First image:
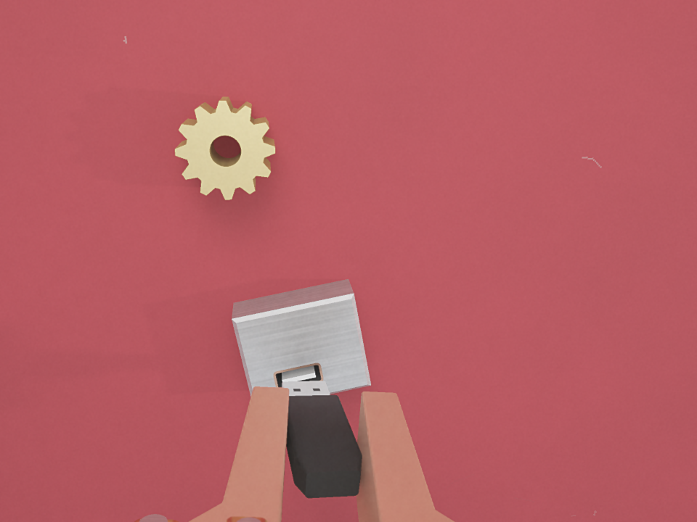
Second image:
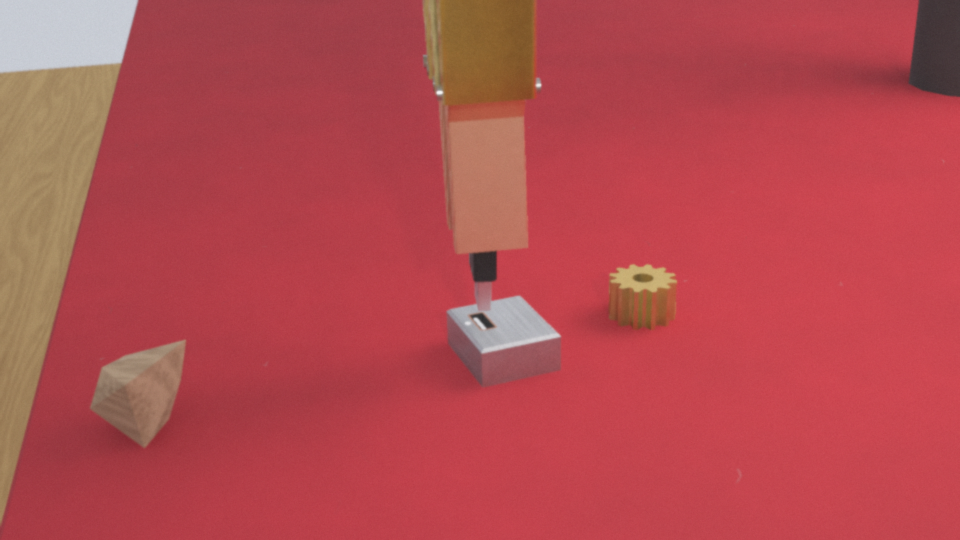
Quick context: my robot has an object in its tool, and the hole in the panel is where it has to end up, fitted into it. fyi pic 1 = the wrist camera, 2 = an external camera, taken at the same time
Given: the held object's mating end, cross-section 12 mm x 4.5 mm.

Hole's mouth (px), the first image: (298, 376)
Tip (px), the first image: (303, 388)
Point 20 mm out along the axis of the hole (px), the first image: (302, 410)
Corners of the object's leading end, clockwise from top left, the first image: (282, 381), (325, 380), (324, 395), (281, 396)
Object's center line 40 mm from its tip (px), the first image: (327, 466)
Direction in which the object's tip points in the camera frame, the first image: [-0.19, -0.27, 0.94]
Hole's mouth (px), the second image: (482, 321)
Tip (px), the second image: (482, 302)
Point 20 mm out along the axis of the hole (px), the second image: (480, 269)
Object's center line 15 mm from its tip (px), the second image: (482, 264)
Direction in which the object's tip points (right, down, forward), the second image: [0.00, 0.88, 0.48]
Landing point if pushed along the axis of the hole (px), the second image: (483, 322)
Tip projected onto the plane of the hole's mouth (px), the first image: (302, 376)
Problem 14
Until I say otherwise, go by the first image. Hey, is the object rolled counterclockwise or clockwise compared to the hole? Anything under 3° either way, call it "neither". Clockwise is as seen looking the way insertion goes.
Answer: Clockwise
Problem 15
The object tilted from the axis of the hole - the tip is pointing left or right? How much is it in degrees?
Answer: Left, 5°
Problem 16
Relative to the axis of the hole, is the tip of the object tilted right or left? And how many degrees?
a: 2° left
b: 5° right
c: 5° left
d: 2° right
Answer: c
